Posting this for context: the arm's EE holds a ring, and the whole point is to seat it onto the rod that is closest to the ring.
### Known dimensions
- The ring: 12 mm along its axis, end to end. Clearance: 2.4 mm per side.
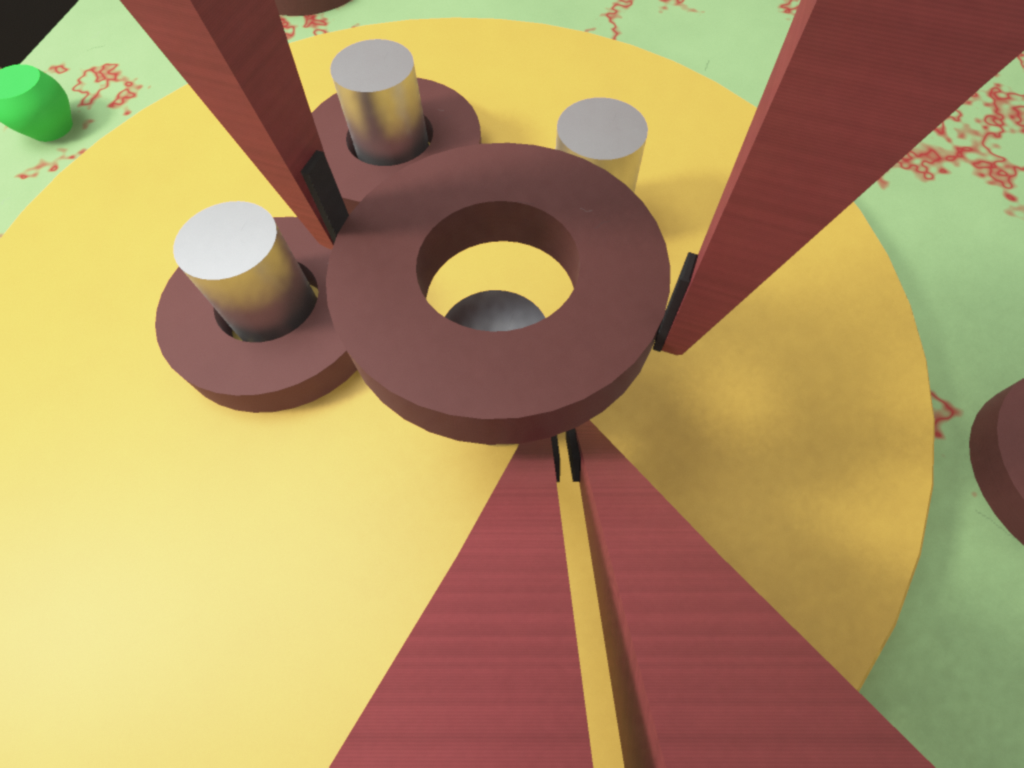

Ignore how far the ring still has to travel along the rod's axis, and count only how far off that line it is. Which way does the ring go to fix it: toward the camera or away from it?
Away from the camera, 1 mm.
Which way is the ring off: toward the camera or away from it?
Toward the camera, 1 mm.
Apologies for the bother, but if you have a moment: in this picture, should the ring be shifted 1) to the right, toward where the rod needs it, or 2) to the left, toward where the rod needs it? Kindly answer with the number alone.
2
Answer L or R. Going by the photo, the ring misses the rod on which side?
R
